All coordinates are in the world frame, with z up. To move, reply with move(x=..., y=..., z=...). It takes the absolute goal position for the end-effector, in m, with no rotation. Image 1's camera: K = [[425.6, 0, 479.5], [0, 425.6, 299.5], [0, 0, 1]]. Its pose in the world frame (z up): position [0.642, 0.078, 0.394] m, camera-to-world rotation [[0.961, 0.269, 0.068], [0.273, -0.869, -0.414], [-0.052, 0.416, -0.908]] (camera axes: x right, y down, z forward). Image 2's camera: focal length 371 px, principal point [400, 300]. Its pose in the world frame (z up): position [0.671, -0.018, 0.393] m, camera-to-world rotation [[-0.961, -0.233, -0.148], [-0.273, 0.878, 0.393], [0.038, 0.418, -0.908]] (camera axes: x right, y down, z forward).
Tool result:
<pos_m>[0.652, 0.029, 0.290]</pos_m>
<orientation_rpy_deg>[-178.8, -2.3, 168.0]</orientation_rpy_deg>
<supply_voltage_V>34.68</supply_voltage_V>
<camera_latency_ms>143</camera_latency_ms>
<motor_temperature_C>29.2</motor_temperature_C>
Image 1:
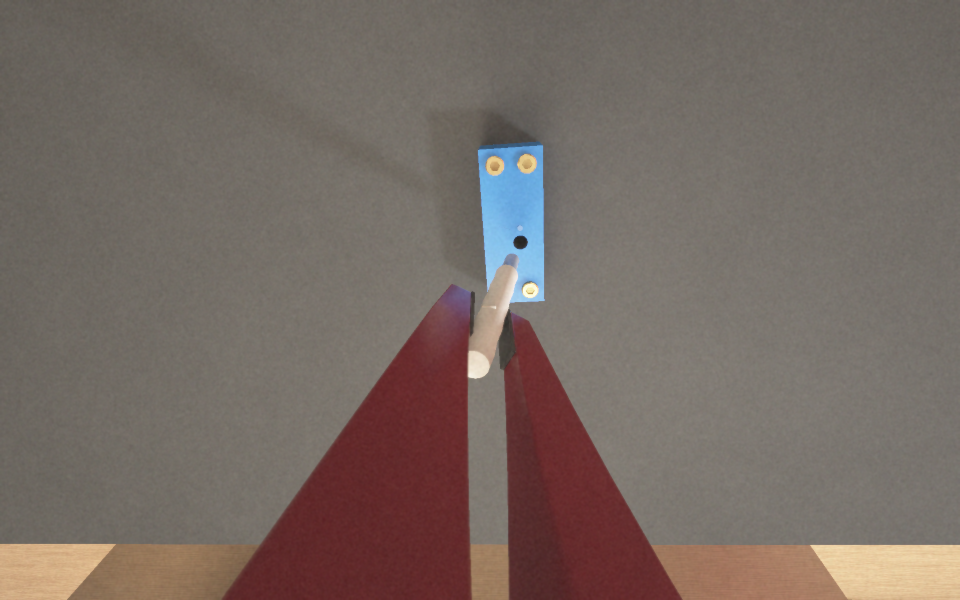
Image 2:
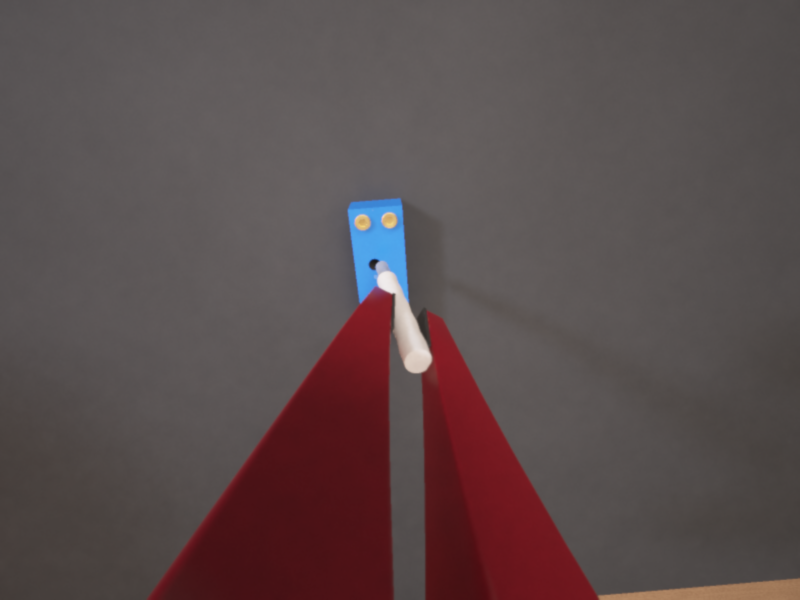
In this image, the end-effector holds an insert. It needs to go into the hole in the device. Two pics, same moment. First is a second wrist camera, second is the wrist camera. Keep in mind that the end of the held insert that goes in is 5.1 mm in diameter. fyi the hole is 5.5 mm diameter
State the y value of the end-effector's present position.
0.029

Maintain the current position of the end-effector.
move(x=0.652, y=0.029, z=0.290)
